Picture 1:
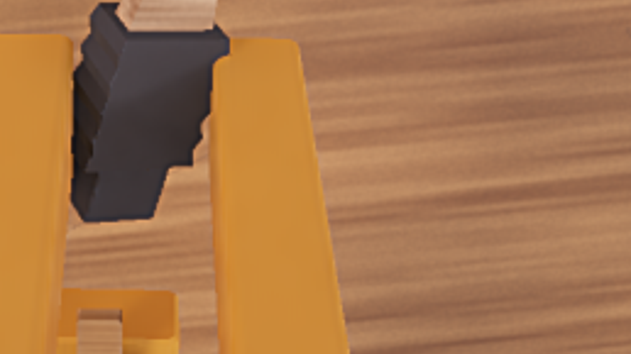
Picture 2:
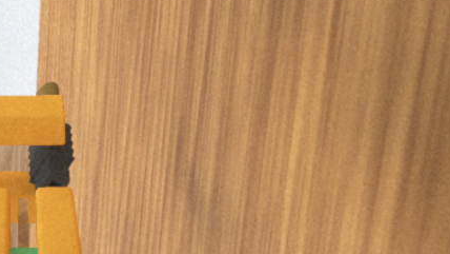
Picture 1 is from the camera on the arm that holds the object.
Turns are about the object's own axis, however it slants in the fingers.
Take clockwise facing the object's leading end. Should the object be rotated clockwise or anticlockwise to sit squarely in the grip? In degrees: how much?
Anticlockwise, 26 degrees
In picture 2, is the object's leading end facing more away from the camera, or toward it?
Toward
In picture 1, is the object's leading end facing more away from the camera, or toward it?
Away
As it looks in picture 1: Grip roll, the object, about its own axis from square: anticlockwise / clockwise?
Anticlockwise
